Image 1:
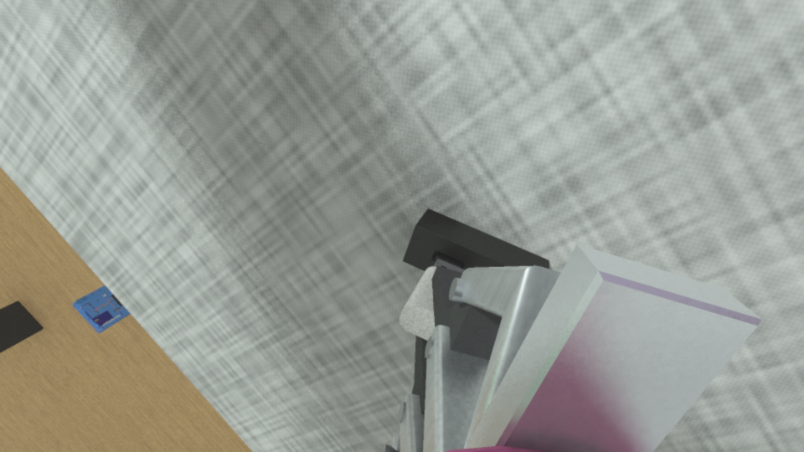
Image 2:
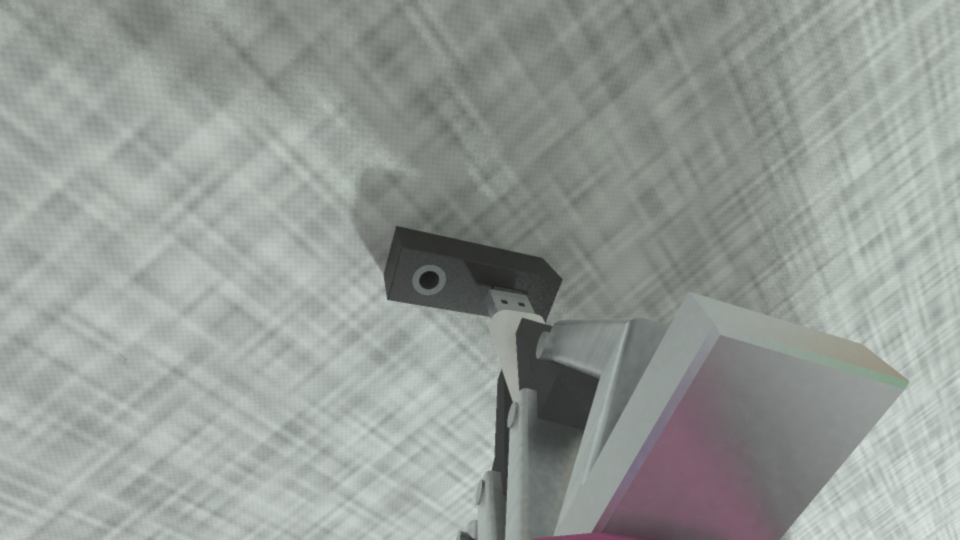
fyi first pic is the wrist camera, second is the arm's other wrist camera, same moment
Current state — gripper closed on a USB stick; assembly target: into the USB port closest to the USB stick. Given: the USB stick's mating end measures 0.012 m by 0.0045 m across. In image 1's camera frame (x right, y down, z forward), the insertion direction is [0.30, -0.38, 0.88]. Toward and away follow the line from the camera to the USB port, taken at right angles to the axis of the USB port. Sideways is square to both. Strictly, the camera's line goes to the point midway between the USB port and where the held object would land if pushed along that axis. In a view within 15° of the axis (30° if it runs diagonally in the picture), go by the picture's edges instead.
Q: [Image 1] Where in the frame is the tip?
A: [450, 270]
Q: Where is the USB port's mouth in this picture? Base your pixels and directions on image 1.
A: [448, 261]
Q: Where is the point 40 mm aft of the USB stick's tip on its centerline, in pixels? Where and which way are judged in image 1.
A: [428, 323]
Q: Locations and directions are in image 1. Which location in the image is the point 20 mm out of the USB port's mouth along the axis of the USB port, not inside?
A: [435, 289]
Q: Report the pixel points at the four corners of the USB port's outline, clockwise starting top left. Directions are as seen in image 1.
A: [434, 249], [465, 263], [461, 273], [430, 259]
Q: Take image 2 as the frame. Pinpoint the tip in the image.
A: [505, 297]
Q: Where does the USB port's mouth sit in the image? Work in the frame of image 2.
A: [508, 294]
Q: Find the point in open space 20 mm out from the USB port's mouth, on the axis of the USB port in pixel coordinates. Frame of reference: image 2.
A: [529, 328]
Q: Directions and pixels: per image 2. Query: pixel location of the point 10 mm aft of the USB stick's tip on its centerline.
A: [514, 318]
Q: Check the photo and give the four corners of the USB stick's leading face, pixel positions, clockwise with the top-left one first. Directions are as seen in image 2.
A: [489, 288], [526, 294], [521, 306], [484, 301]
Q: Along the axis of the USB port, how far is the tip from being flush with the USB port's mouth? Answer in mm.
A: 3.9 mm
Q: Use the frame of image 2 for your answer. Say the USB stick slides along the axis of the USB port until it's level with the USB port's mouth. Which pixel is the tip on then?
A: [501, 292]
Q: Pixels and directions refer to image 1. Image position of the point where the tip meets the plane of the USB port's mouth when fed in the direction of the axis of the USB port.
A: [453, 265]
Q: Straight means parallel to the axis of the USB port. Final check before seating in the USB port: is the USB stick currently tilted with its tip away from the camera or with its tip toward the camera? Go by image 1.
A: It is tilted with its tip 9° away from the camera.
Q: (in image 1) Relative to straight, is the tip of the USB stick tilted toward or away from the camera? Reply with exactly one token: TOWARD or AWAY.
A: AWAY
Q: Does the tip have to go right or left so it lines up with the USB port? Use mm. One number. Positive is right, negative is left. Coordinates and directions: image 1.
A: -2.2
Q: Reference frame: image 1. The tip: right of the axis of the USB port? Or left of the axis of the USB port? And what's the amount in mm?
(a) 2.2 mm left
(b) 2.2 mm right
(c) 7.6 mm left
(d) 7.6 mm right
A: b
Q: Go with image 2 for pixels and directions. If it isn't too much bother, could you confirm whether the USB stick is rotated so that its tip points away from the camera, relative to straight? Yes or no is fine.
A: No
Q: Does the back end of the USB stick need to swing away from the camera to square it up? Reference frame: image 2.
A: No
